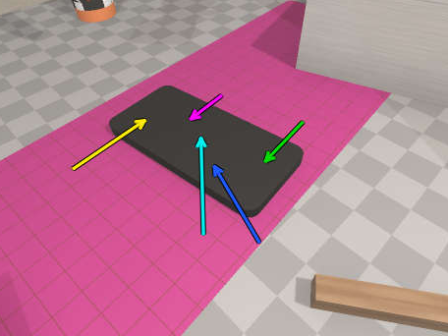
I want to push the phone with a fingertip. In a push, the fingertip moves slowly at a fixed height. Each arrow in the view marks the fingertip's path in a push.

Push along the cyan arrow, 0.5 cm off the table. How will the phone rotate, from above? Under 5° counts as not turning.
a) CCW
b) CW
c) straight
a
